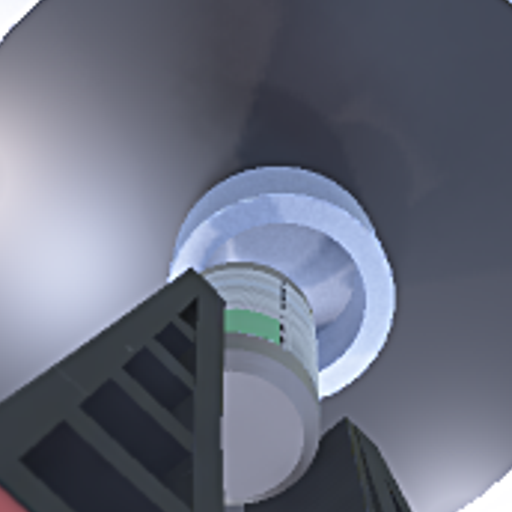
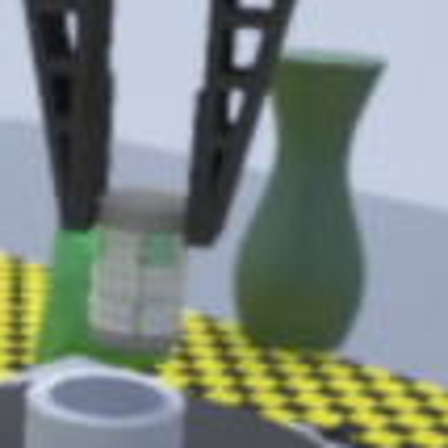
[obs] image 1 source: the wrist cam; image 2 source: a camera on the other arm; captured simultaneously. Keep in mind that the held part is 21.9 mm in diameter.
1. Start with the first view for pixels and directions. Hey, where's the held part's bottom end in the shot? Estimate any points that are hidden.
(241, 324)
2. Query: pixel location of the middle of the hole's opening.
(280, 304)
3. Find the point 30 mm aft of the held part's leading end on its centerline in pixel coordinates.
(230, 416)
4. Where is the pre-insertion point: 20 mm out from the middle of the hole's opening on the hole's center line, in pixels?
(285, 349)
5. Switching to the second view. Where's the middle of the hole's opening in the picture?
(106, 395)
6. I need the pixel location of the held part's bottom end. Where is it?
(134, 344)
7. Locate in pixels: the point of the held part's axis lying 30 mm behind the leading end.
(145, 218)
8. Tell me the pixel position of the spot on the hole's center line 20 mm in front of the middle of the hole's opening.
(111, 314)
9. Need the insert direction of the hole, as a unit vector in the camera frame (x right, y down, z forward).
[-0.06, 0.96, 0.28]
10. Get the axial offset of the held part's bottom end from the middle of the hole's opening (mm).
12.3 mm
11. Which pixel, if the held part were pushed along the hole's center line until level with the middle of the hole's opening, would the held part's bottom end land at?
(130, 393)
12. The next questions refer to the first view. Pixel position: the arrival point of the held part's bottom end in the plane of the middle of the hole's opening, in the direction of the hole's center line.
(241, 298)
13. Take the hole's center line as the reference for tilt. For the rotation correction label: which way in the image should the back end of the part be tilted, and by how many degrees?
Right, 3°
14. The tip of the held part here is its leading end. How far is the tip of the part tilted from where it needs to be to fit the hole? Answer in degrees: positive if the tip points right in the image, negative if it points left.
+3°
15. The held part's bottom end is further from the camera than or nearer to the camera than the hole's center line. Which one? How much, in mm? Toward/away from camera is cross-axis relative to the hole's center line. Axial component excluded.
Nearer, 1.3 mm
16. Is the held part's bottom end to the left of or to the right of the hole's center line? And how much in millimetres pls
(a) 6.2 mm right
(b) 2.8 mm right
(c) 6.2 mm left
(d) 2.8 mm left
c
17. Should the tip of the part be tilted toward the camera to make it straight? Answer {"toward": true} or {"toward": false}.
{"toward": false}
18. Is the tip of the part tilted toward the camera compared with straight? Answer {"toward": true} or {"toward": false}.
{"toward": true}
